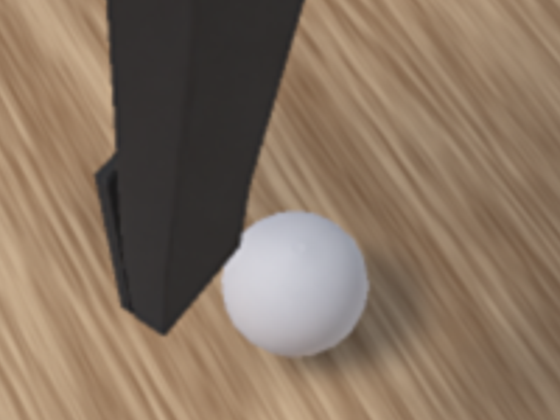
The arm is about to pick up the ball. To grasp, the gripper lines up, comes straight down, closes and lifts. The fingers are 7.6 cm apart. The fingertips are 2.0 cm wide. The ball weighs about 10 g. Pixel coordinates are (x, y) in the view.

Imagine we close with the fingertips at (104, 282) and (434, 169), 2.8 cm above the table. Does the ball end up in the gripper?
No.
